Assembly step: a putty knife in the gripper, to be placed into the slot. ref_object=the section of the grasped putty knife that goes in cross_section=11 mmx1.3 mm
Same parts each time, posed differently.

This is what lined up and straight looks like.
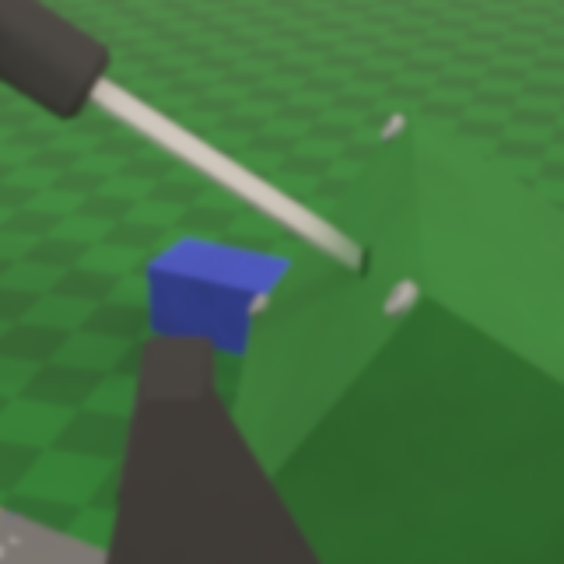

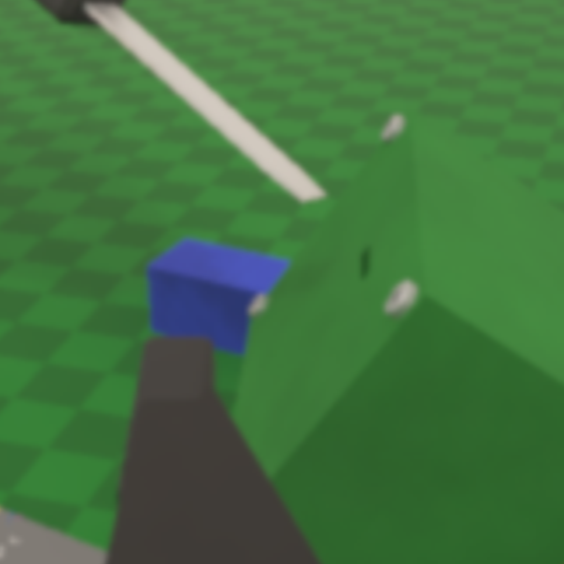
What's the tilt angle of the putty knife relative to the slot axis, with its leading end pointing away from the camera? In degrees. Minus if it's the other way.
-26
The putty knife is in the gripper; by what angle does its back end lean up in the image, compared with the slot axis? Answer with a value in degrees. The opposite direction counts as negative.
9
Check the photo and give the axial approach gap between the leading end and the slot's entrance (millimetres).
16.5 mm

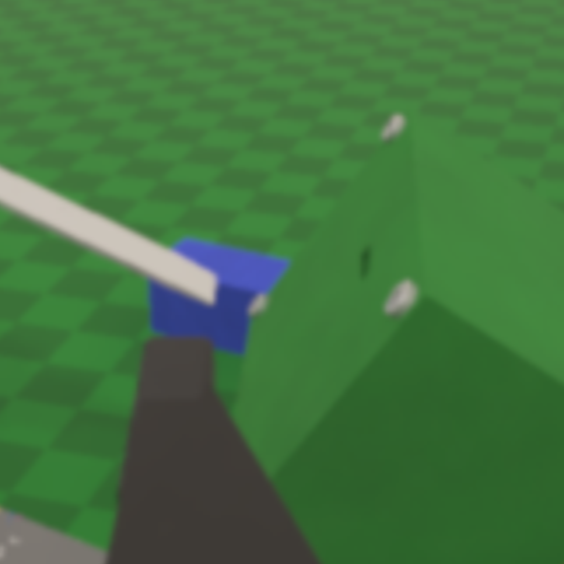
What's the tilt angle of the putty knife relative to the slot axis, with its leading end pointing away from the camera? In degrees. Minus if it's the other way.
4
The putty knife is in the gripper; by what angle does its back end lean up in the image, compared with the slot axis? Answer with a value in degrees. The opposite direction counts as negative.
-6
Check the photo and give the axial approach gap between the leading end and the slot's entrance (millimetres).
24.7 mm

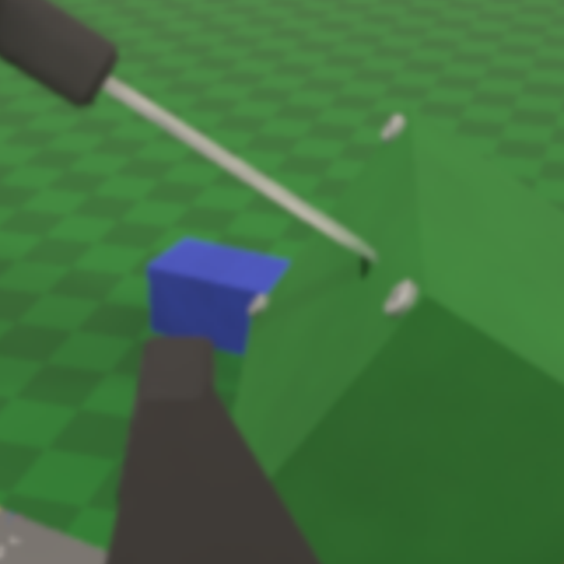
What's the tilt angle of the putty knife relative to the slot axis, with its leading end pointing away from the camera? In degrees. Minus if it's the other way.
0
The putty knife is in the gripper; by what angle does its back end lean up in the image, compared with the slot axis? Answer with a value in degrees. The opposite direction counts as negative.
0
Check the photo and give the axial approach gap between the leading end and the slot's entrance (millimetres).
0.3 mm
